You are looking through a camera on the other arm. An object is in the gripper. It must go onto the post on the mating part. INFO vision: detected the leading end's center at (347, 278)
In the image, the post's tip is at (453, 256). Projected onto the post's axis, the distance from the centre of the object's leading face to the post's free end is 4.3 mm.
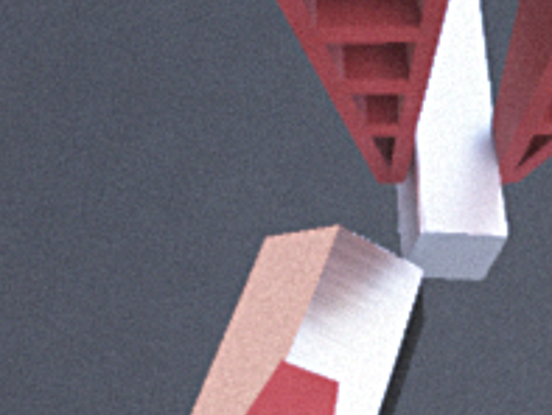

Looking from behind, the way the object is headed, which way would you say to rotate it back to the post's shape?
Counterclockwise.

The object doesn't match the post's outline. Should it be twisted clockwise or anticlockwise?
anticlockwise

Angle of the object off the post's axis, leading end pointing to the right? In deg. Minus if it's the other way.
19.2

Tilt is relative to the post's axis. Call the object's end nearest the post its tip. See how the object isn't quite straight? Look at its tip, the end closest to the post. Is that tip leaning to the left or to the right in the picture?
Right

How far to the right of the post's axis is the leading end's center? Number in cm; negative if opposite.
-1.6

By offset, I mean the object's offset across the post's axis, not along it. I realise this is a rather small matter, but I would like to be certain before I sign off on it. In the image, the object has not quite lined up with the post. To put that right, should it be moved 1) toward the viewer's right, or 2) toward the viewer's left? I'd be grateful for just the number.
1

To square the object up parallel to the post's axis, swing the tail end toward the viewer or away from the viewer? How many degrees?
Away, 4.2°

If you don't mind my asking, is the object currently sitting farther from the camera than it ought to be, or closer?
closer

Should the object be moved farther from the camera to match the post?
Yes

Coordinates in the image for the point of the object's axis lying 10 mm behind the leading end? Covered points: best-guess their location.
(325, 336)

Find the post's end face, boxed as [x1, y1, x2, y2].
[401, 230, 508, 280]

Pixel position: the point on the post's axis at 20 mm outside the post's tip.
(464, 380)

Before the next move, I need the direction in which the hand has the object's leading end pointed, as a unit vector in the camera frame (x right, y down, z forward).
[0.32, -0.84, 0.43]

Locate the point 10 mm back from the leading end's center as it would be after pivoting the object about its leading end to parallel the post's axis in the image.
(349, 341)

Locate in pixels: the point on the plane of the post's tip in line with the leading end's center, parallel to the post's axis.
(346, 252)

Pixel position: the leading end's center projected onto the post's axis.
(455, 282)
